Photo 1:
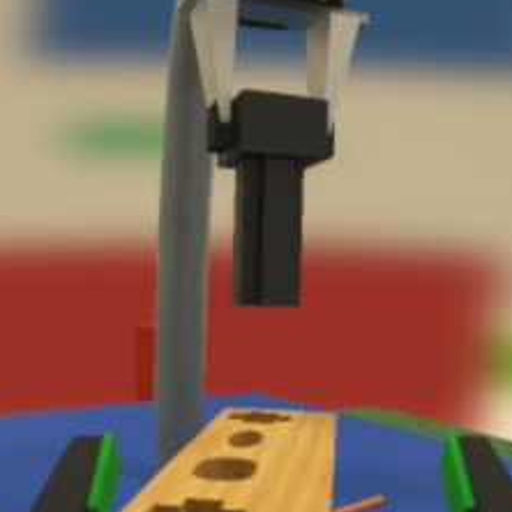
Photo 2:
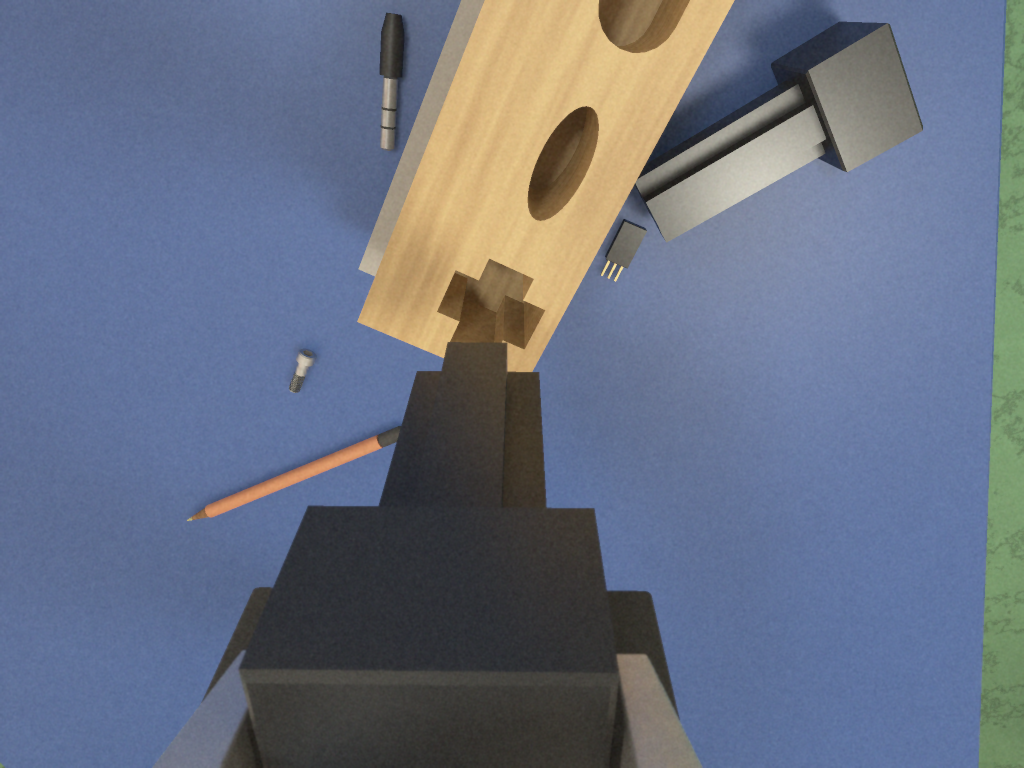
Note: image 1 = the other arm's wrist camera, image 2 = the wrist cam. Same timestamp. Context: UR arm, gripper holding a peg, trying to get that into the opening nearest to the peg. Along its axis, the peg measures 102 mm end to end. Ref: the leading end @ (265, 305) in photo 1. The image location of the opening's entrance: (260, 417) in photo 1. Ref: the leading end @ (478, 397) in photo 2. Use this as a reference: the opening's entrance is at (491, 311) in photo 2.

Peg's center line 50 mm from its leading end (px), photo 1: (268, 205)
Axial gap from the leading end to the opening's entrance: 55.5 mm
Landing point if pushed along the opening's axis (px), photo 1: (262, 416)

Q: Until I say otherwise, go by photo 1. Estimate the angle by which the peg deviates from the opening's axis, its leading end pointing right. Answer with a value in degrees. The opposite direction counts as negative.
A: 0.0

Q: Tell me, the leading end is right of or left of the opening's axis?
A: Right

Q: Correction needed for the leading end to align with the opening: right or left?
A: Left

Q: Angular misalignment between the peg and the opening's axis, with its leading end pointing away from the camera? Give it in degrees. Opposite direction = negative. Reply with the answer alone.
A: 0.0
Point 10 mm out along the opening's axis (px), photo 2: (489, 323)
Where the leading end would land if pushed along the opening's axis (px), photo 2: (487, 313)
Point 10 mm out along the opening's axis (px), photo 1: (261, 397)
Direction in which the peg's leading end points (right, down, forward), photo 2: [0.01, -0.47, 0.88]

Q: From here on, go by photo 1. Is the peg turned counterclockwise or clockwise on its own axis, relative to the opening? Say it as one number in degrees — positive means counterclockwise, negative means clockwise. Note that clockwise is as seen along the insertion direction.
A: 25.0
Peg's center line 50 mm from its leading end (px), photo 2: (465, 524)

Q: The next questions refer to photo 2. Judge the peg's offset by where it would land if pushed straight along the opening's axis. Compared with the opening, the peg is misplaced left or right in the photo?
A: Left

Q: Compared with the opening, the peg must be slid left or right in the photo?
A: Right
